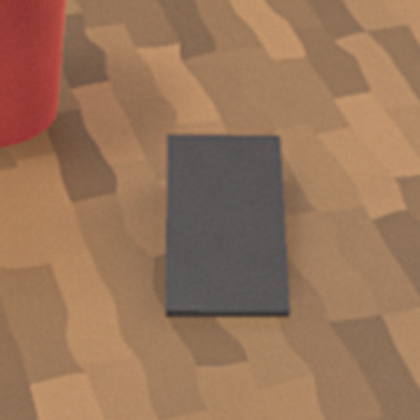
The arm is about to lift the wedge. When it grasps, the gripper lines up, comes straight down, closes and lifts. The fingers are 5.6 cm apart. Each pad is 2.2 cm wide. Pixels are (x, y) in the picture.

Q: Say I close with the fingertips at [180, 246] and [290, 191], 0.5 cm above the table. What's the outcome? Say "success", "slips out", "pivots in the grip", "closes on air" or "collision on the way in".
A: collision on the way in
